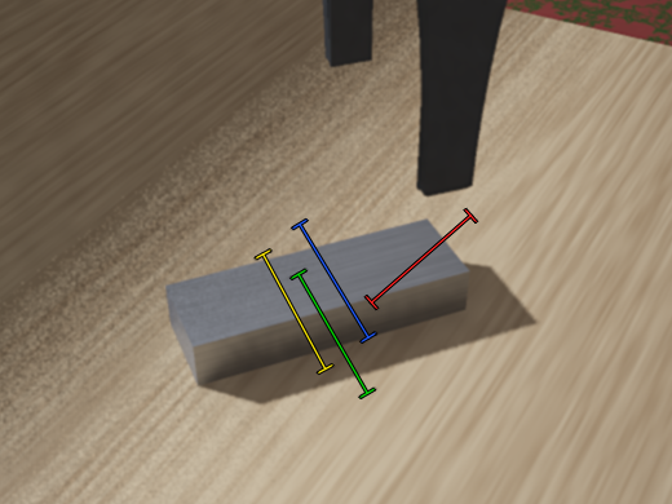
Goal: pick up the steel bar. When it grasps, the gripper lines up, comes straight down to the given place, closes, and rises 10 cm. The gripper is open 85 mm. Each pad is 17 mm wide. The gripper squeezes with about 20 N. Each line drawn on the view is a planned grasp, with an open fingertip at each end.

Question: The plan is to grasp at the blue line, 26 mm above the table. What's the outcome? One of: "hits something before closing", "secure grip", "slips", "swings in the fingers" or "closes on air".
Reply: closes on air
